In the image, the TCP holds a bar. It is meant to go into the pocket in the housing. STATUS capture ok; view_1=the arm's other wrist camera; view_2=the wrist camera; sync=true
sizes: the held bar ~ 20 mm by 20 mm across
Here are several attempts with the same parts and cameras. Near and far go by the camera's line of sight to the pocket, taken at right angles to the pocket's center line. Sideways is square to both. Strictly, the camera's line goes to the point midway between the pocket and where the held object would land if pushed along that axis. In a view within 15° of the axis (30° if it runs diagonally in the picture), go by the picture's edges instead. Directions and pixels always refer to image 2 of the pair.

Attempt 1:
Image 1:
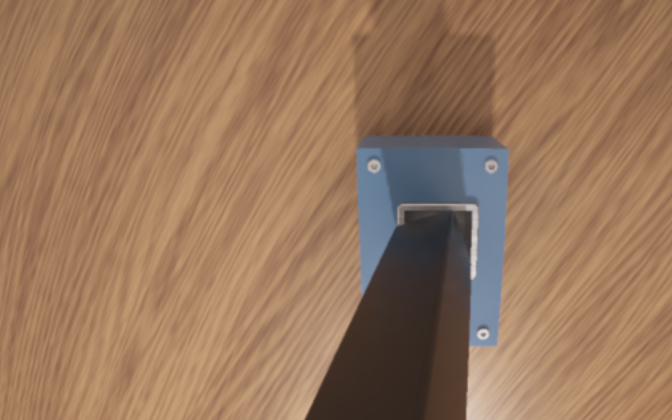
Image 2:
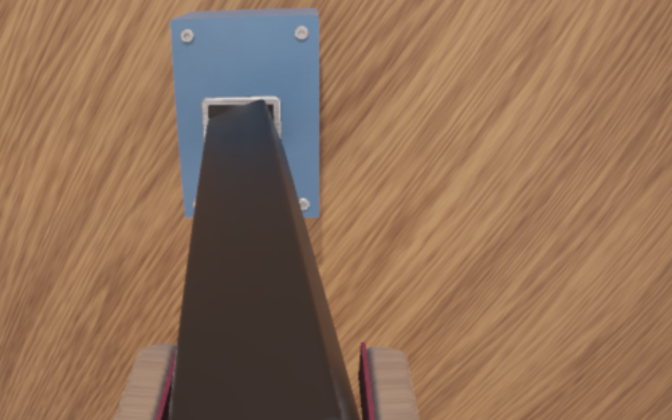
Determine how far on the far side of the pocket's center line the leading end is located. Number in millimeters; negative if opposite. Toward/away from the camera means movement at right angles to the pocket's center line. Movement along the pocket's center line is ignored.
-1.2

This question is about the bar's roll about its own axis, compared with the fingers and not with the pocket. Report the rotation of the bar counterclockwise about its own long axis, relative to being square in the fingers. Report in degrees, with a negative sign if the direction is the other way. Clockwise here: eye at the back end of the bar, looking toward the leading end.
+19

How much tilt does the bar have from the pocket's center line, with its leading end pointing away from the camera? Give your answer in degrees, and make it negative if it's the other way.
+2

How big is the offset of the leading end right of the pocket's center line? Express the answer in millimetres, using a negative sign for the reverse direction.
+1.4

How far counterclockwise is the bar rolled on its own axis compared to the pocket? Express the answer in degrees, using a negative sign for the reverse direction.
+19
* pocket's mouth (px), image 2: (241, 136)
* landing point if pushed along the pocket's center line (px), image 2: (246, 134)

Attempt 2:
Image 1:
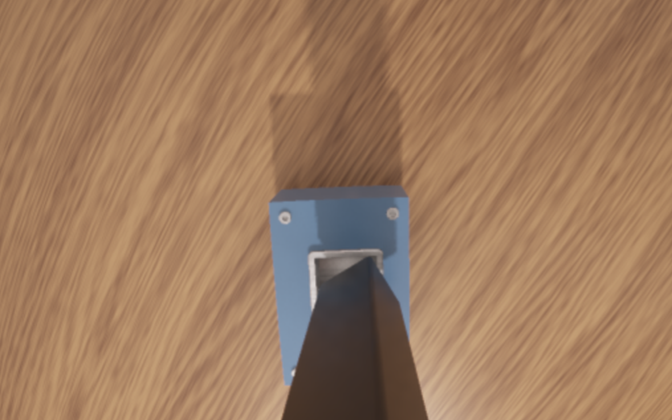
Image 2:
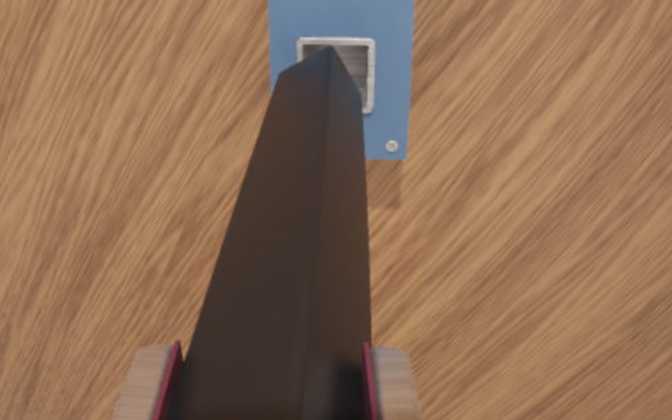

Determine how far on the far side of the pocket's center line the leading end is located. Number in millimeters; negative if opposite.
+0.7

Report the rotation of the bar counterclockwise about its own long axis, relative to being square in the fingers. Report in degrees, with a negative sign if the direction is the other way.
+30

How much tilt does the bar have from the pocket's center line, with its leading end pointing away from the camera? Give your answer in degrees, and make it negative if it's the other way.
-4

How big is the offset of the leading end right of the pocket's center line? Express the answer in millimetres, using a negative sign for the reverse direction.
-4.4

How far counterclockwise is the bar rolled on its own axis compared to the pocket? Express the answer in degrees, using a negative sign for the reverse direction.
+30
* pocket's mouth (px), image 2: (335, 76)
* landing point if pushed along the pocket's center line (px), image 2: (321, 76)

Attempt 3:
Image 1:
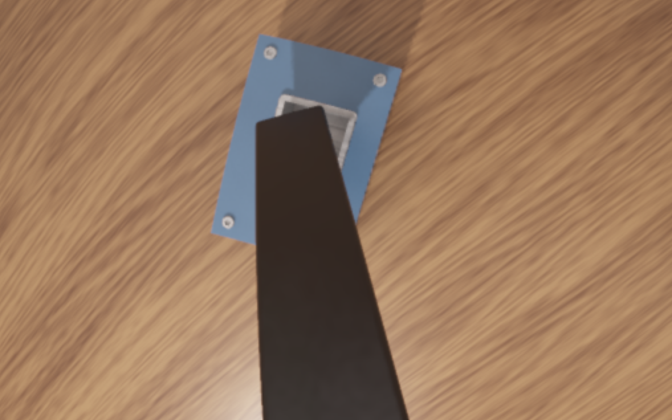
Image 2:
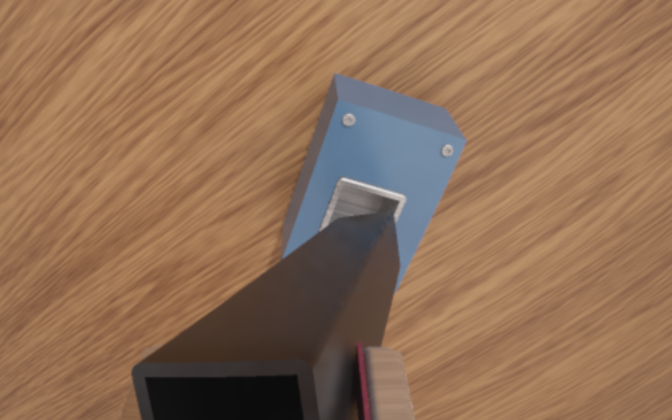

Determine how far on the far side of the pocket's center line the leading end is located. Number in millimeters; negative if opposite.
+0.2

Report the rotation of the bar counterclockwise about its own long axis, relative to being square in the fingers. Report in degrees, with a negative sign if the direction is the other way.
+8

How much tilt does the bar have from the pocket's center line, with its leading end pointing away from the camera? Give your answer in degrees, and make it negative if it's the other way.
+25

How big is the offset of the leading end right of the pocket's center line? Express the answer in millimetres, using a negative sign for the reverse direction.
+0.7

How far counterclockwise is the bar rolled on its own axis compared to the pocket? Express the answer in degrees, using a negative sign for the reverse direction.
+28
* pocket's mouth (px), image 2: (361, 218)
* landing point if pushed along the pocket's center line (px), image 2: (363, 218)

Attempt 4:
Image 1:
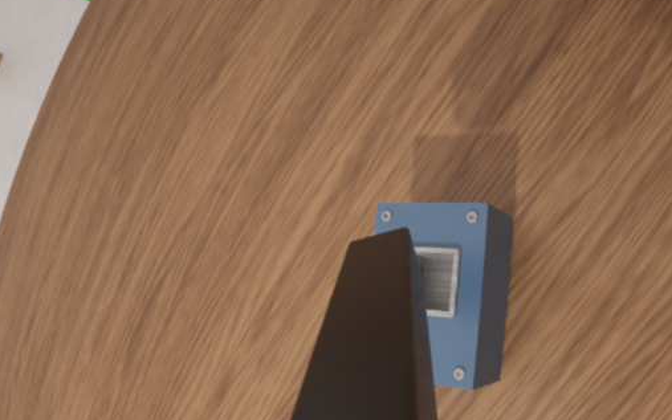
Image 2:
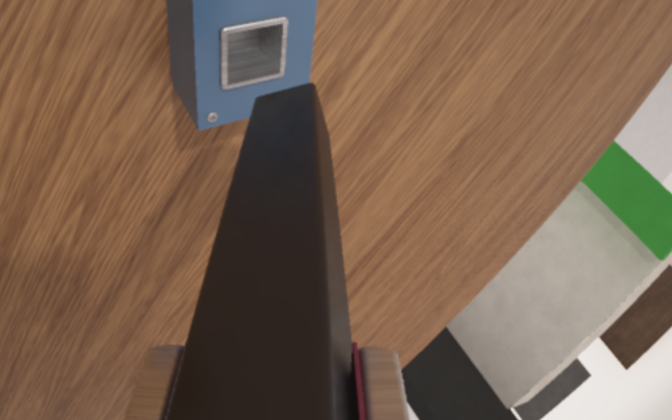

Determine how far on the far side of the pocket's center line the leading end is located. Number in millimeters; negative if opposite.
+2.2

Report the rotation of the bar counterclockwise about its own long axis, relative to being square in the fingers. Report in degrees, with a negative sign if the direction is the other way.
+15

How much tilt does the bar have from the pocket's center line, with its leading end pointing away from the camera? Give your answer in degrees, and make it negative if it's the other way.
+33

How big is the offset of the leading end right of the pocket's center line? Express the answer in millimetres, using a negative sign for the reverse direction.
-4.0

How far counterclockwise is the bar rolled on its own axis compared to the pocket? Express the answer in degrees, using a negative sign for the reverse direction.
+15
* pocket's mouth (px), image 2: (255, 54)
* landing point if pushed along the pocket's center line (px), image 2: (249, 64)

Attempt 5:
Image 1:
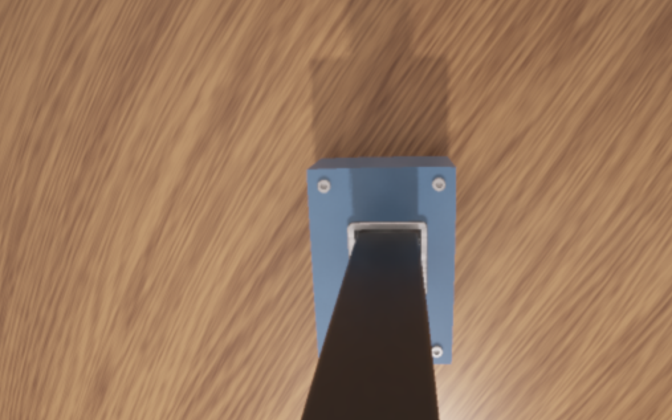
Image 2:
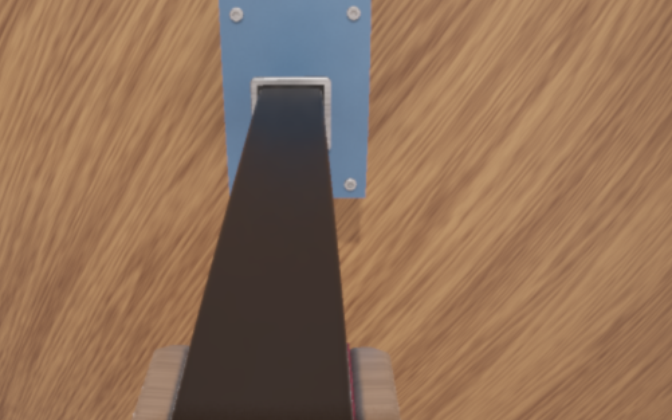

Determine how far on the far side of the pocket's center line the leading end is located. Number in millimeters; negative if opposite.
0.0

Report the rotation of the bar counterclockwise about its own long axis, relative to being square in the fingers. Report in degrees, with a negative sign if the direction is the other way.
0

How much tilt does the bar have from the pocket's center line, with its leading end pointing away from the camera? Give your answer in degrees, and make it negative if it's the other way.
0

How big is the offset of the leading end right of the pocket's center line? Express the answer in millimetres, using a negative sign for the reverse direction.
0.0

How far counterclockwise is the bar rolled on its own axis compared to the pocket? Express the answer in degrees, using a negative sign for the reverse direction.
0
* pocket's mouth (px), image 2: (290, 116)
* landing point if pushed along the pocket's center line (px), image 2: (290, 116)

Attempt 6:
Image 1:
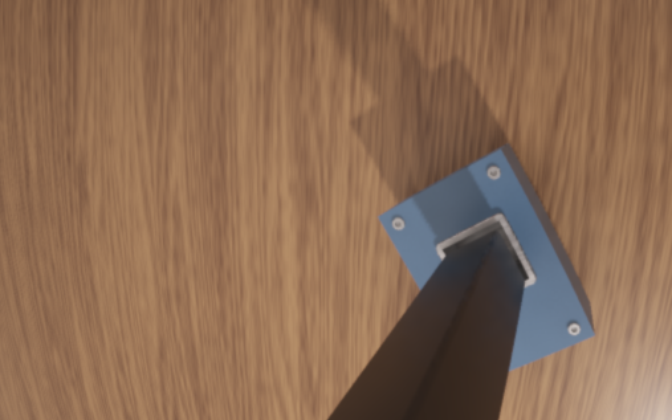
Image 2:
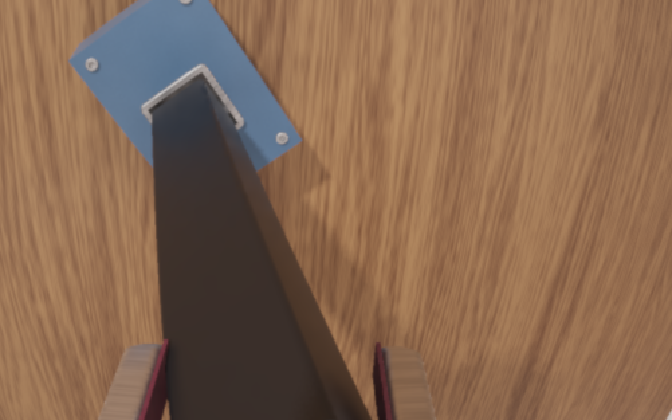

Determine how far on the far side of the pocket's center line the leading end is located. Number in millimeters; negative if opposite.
-0.6

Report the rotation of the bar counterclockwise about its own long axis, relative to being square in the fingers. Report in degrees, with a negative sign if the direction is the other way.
+31

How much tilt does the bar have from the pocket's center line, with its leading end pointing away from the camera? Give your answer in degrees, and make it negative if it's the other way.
0

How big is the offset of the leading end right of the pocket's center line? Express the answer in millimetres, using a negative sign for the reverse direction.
-0.2

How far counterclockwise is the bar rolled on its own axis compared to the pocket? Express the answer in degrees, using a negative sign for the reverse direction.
0
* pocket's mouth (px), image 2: (193, 116)
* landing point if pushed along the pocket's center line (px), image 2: (192, 114)
